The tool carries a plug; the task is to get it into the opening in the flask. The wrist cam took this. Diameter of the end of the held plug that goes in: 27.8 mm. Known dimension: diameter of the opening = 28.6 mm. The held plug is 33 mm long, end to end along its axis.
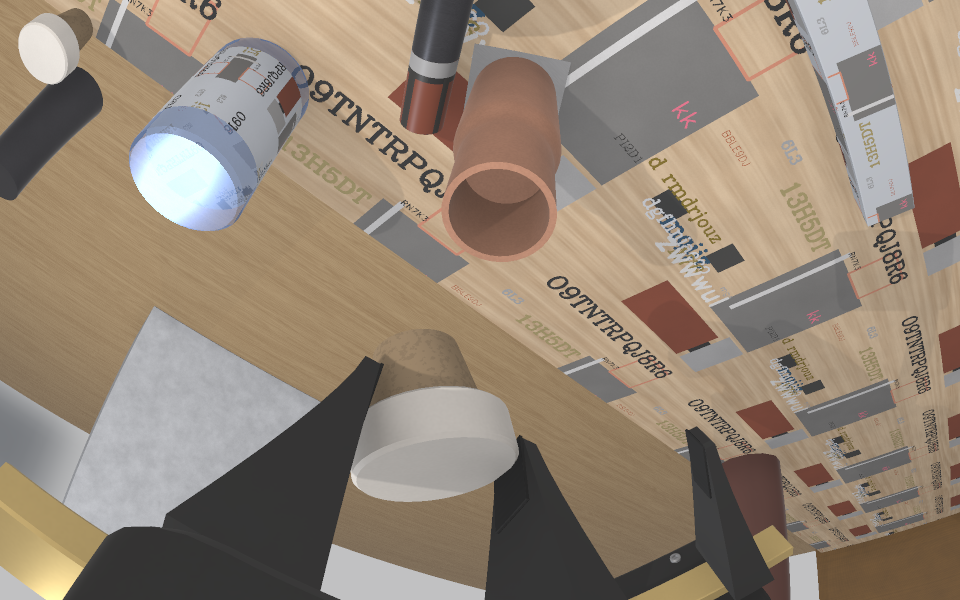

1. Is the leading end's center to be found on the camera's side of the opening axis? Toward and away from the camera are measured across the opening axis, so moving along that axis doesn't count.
No

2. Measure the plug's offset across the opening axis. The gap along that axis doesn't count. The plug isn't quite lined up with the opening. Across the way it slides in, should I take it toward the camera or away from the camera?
toward

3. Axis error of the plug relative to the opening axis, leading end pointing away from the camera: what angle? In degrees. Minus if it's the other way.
-8

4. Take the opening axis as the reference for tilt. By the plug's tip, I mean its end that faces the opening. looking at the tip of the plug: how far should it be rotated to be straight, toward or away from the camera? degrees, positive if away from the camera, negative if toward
+8°
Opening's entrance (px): (498, 214)
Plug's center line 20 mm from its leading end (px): (427, 423)
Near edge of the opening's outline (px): (509, 170)
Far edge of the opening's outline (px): (489, 255)
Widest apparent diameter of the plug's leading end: 86 px
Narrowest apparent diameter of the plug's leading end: 48 px
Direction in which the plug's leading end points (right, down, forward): [-0.21, -0.76, 0.62]
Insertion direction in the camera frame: [0.09, -0.63, 0.77]
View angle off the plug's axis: 56°
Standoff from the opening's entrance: 35.1 mm
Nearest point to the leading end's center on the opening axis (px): (488, 291)
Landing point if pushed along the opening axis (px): (436, 274)
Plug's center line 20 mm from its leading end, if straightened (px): (400, 414)
